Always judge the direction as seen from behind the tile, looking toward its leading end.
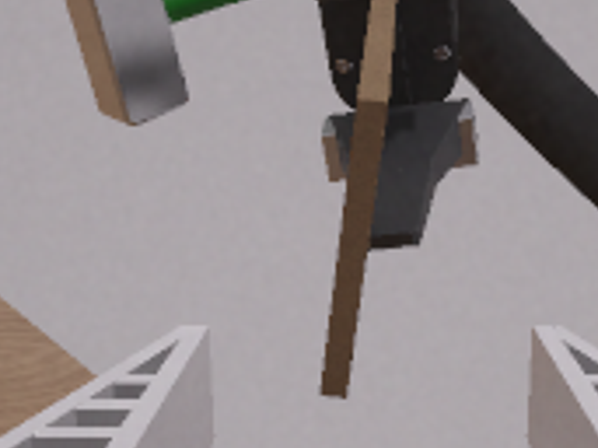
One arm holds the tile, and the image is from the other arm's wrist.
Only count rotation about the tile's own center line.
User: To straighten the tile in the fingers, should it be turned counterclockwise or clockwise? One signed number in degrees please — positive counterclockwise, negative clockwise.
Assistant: -16
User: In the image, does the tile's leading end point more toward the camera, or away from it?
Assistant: toward
